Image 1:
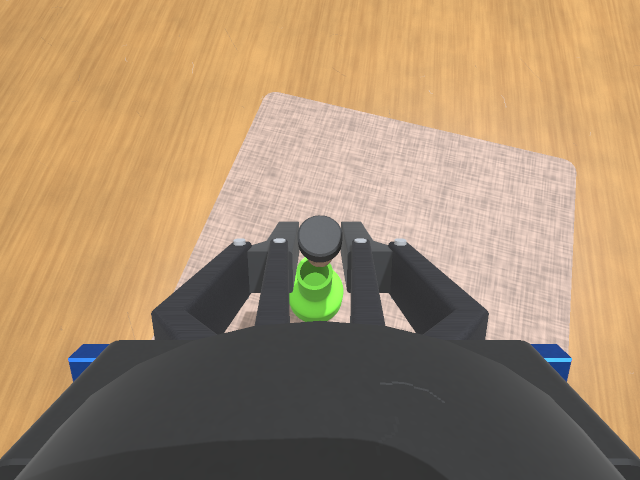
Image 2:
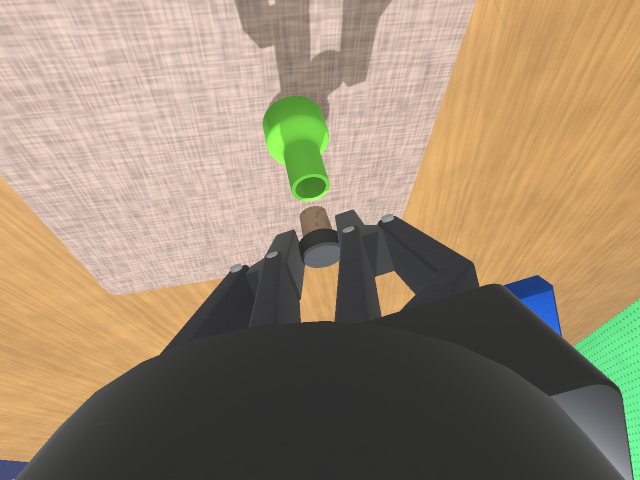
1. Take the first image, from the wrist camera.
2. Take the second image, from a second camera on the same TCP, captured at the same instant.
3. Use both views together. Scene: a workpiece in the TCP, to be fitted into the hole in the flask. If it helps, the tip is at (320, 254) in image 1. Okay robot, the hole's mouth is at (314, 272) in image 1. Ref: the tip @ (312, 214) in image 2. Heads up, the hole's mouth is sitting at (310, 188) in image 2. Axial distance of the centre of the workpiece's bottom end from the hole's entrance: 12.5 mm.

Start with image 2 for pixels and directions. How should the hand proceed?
Shift the workpiece 2.4 mm right and 5.5 mm closer to the camera. Then slide it straight in.
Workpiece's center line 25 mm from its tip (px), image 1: (320, 234)
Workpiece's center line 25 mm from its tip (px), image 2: (323, 256)
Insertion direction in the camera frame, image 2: [-0.21, -0.81, 0.55]
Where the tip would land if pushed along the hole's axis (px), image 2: (308, 196)
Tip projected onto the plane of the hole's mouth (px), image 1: (320, 263)
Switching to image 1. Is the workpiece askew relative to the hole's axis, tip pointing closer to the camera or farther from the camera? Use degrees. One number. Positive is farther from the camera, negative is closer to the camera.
0
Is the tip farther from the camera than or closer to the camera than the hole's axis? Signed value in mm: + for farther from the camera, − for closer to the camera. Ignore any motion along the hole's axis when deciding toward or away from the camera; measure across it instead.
5.1
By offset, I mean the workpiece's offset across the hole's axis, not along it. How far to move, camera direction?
5.1 mm toward the camera.
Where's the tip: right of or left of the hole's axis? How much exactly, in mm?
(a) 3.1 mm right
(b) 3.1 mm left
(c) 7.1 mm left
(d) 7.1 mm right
a
